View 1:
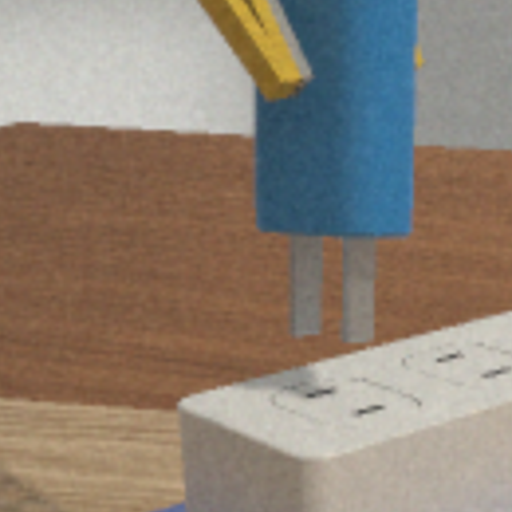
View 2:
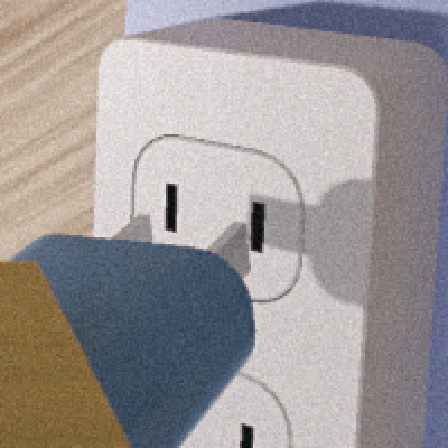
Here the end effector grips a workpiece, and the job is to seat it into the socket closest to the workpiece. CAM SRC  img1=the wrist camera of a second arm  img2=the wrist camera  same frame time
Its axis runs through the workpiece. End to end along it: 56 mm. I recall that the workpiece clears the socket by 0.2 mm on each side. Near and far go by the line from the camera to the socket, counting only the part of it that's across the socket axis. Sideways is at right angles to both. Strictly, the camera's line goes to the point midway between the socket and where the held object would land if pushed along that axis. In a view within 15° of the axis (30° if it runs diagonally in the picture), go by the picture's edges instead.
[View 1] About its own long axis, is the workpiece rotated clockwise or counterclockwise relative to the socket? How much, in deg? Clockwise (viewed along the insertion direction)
counterclockwise, 6 deg

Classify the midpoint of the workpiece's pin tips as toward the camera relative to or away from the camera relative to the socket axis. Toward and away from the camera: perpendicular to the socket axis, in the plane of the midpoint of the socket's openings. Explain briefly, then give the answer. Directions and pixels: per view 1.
View 1: leading end at (331, 338), socket at (345, 401)
View 2: leading end at (195, 240), socket at (213, 217)
Let g be the gap along the axis, d the offset away from view 1's camera, and s the offset to the right in view 1
s ≈ -2.0 mm
In view 1 it looks 10.6 mm out along the axis: 0.95 g + 0.32 d = 10.6
In view 2 it looks 1.6 mm across the axis (down is positive): 0.95 d + 0.31 s = 1.6
Solving: g = 10.4 mm, d = 2.3 mm
So: away

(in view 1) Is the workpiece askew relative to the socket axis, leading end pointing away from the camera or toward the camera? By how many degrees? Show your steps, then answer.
If it were straight, the workpiece would be seen about 74° from end-on
It's seen about 84° from end-on
Its back end leans 84 - 74 = 10° away from the camera, so its leading end points toward the camera
So: toward, 10 deg

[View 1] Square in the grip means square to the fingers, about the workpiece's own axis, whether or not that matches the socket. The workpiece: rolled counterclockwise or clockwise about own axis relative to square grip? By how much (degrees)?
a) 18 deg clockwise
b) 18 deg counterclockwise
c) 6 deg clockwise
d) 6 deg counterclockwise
d

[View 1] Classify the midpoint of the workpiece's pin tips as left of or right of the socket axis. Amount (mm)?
left, 2.0 mm

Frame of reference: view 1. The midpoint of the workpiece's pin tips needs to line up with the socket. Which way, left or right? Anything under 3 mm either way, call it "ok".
ok
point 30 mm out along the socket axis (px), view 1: (339, 225)
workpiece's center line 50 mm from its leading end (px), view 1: (334, 25)
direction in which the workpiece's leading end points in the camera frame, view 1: [-0.02, 0.96, 0.29]
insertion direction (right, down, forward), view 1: [0.01, 0.89, 0.45]
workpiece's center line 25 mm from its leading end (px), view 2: (104, 329)
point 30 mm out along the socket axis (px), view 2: (87, 275)
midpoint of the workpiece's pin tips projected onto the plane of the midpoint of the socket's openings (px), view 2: (234, 221)
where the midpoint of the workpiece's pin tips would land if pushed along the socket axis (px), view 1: (333, 397)

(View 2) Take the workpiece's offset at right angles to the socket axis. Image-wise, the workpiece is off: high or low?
Low

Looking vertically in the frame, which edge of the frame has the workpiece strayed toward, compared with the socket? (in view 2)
The bottom edge
